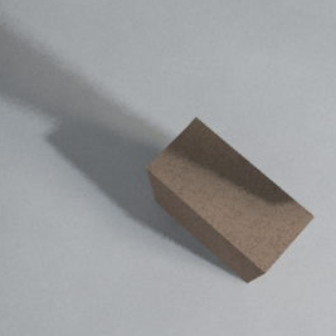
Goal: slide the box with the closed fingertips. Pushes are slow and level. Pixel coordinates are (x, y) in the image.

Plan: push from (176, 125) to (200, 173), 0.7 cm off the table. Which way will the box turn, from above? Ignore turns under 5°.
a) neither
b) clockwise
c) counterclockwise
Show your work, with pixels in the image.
In the image, it goes mostly down.
The center of mass is at (224, 208). Projected to the push's height, it's at (220, 218).
The push's line passes through the center of mass.
Pushing down, through the center of mass, slides it with almost no turn.
Answer: a
